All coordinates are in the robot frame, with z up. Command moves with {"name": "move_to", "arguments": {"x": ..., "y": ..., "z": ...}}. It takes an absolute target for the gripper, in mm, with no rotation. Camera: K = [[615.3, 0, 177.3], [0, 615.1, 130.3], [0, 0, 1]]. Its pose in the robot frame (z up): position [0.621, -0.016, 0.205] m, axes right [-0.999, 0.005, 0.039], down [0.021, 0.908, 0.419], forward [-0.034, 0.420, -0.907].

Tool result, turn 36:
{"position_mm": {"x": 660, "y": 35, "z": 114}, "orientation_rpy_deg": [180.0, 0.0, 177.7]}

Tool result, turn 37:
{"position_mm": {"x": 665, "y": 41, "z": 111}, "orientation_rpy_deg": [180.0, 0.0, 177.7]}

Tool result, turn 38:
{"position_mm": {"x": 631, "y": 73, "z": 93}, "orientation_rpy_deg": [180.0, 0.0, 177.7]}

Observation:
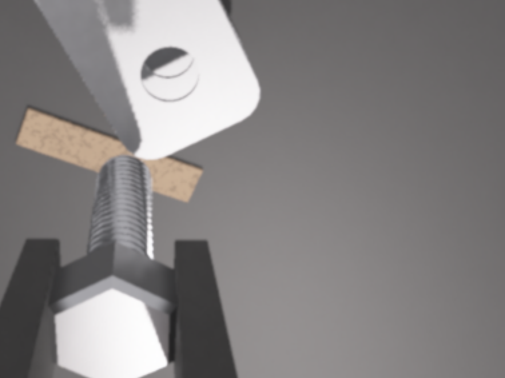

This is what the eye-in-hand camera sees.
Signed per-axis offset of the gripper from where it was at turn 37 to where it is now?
{"x": -34, "y": 32, "z": -18}
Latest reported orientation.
[180.0, 0.0, 177.7]
